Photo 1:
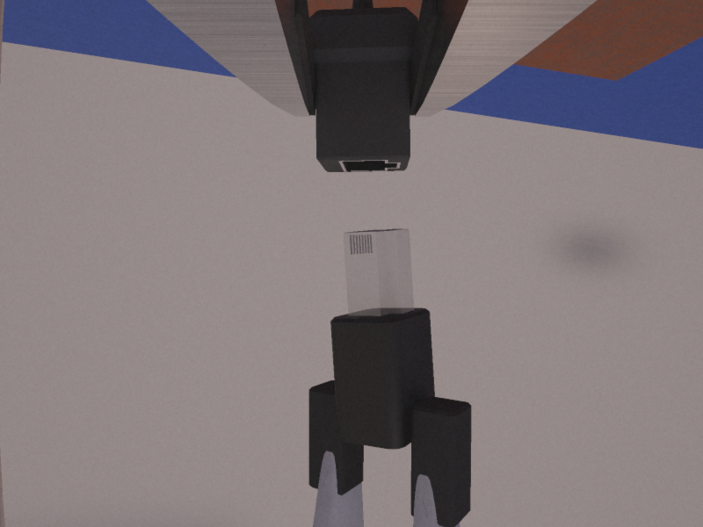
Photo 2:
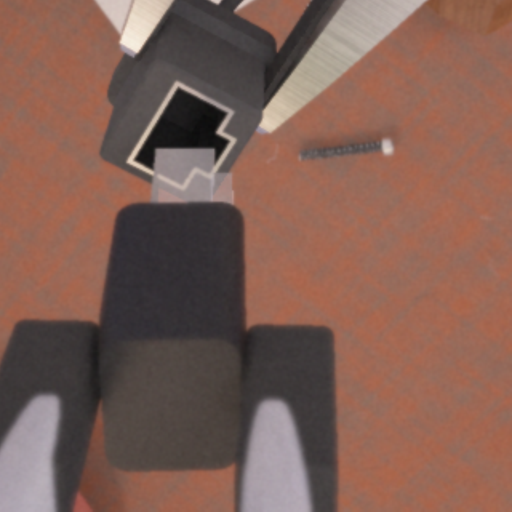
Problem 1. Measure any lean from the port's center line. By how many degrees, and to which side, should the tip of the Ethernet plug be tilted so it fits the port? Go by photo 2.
3° to the right

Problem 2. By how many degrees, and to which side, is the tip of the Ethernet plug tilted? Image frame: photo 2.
3° to the left

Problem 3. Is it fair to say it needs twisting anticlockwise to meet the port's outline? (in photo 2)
No

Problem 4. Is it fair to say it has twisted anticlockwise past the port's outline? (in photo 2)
Yes

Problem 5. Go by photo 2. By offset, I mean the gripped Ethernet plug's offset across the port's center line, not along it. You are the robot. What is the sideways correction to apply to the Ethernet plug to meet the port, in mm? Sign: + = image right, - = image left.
-1.8 mm

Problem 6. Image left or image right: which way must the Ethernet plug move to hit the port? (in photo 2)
Image left
